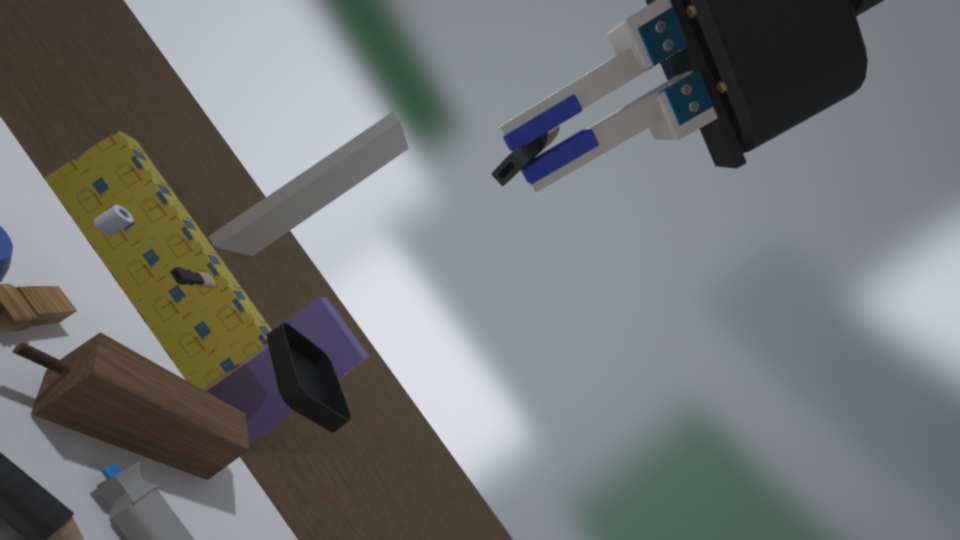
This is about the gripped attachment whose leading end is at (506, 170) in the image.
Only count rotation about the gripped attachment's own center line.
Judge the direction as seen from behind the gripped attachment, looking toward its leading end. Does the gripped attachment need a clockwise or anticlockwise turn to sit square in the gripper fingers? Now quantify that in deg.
anticlockwise, 16.0°

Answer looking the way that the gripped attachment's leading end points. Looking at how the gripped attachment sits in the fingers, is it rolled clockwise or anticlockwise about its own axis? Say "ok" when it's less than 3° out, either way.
clockwise

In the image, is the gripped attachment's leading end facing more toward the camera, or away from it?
toward
